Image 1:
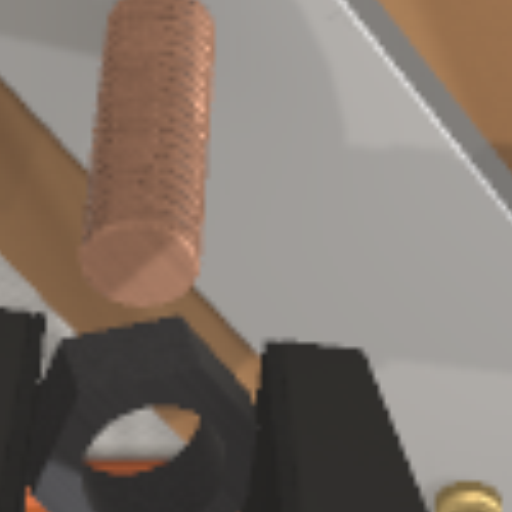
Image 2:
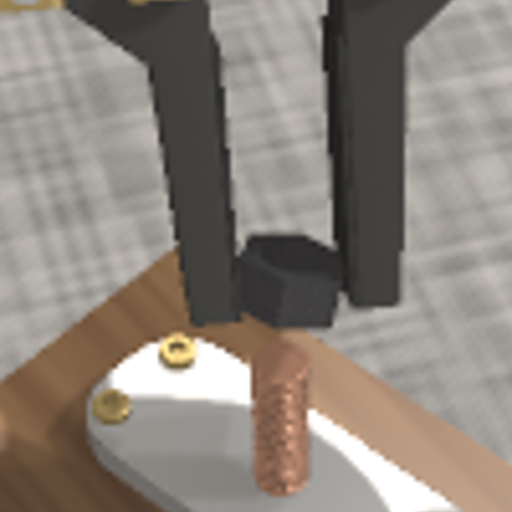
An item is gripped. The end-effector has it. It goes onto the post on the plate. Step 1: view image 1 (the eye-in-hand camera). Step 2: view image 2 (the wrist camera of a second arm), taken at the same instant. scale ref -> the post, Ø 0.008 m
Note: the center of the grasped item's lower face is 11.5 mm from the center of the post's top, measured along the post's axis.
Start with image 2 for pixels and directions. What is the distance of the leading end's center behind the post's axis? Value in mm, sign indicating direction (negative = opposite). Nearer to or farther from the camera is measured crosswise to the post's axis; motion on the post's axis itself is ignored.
-1
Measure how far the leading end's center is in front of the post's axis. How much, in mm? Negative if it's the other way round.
1
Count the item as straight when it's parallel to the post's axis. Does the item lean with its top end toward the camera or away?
away
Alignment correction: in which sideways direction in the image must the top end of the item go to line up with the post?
Left
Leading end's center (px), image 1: (131, 412)
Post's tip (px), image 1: (139, 267)
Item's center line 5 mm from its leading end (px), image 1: (147, 454)
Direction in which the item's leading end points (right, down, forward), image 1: [-0.22, -0.49, 0.84]
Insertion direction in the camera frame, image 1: [0.05, -0.73, 0.68]
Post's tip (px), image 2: (280, 360)
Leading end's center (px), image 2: (284, 306)
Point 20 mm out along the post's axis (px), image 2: (280, 250)
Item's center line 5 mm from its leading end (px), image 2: (292, 270)
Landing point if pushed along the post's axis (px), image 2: (285, 367)
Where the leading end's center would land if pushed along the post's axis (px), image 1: (143, 281)
